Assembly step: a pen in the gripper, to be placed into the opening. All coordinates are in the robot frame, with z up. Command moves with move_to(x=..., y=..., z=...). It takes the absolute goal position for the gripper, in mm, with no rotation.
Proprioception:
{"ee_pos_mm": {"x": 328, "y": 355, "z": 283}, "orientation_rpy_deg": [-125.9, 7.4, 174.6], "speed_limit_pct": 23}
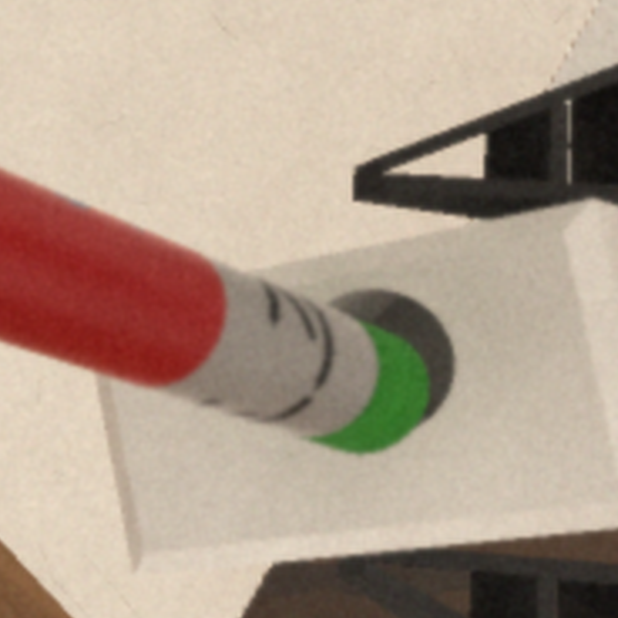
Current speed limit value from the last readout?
23%
